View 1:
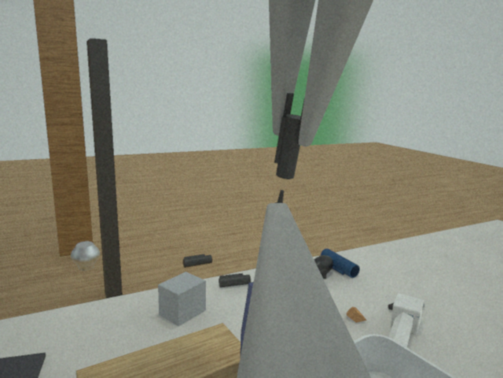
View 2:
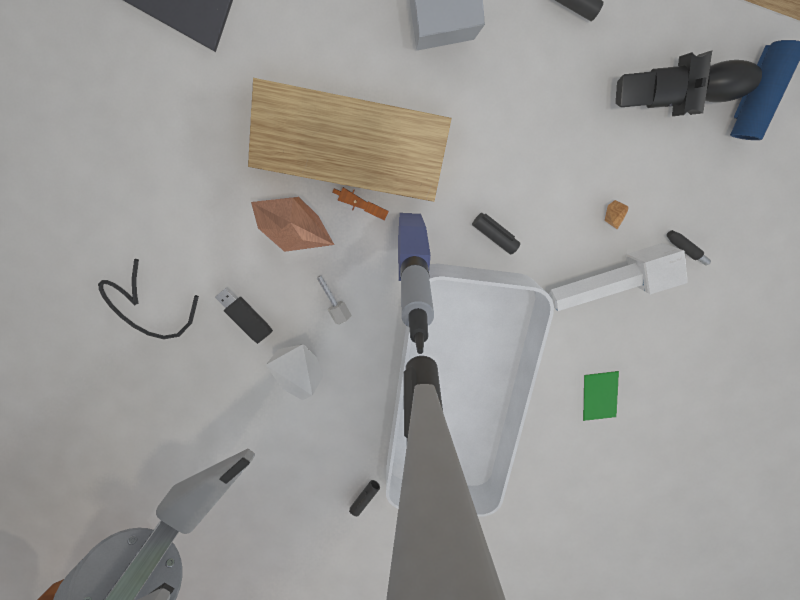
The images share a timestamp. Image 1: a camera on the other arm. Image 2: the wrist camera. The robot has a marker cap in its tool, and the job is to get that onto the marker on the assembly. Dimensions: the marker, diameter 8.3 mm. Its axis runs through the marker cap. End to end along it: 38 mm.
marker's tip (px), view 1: (282, 190)
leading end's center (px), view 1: (284, 176)
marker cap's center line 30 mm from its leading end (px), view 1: (293, 129)
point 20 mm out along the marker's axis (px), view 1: (287, 160)
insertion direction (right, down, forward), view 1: [-0.14, 0.91, 0.38]
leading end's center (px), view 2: (421, 368)
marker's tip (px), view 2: (420, 351)
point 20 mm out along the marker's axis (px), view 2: (422, 386)
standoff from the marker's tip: 10.0 mm
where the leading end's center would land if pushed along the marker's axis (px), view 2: (420, 351)
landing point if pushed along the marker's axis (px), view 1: (282, 190)
